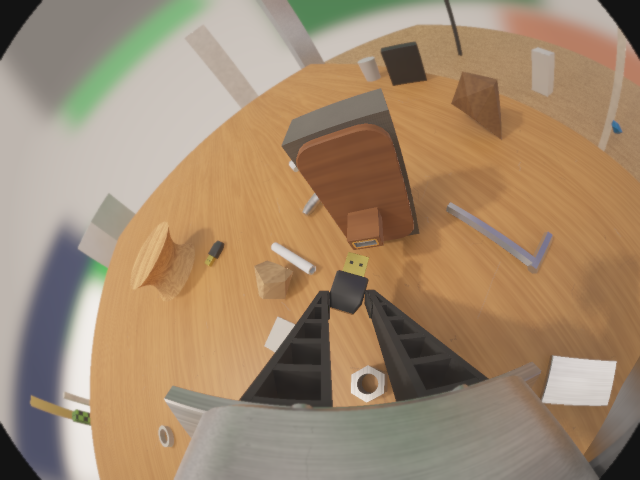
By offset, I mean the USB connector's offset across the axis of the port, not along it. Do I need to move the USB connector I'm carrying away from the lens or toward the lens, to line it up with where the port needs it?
I need to move it toward the lens.

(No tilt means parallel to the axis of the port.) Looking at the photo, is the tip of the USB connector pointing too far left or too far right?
It's pointing too far right.

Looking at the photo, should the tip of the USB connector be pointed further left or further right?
It should be pointed further left.

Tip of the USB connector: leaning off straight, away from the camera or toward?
Toward

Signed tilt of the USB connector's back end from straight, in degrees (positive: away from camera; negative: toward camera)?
+5.0°

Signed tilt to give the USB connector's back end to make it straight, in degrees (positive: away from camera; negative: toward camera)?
-5.0°

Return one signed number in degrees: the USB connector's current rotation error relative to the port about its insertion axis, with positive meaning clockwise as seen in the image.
23.0

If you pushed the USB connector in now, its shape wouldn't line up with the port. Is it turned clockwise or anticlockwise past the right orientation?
It's turned clockwise past it.

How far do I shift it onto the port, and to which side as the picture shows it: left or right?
3.8 mm to the right
